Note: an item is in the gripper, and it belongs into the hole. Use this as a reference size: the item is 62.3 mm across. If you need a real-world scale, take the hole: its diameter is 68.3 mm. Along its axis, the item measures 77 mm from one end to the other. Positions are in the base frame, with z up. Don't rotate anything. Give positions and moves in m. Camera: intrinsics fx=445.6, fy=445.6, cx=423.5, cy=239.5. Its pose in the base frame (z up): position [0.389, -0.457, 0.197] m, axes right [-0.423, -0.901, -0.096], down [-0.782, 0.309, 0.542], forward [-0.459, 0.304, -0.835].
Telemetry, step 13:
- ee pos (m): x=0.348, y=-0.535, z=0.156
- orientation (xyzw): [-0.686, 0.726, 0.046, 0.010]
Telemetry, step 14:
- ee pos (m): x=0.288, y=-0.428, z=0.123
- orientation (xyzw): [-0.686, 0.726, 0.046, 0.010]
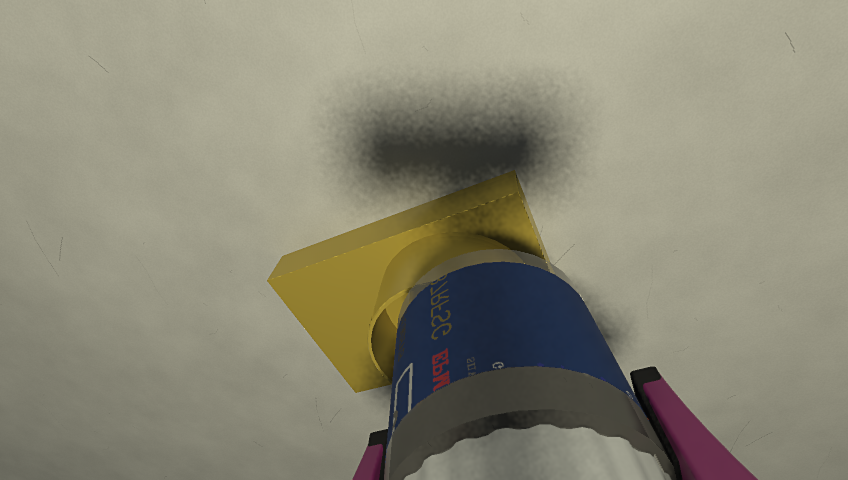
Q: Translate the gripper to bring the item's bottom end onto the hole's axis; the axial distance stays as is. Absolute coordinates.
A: x=0.267, y=-0.405, z=0.123
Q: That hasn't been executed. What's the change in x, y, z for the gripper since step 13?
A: x=-0.060, y=0.107, z=-0.033
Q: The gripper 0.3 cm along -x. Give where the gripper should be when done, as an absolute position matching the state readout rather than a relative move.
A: x=0.285, y=-0.428, z=0.123
